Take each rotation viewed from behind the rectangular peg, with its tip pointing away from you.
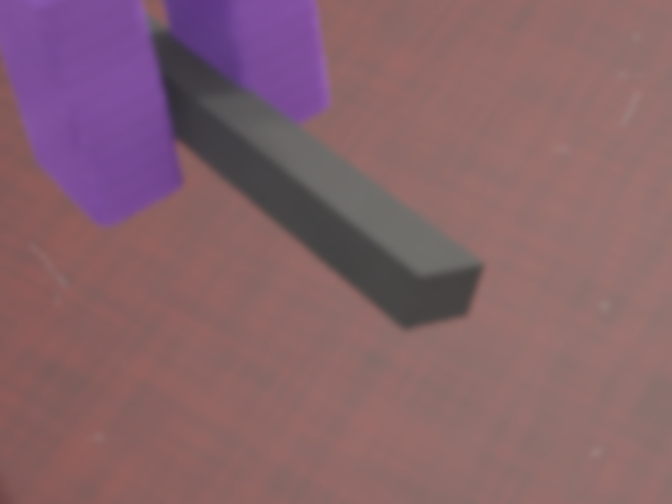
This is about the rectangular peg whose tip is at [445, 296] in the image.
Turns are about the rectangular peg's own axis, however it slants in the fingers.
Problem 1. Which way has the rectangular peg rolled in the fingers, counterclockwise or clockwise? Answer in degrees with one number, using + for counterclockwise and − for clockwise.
24
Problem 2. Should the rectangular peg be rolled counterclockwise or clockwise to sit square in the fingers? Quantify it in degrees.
Clockwise, 24°
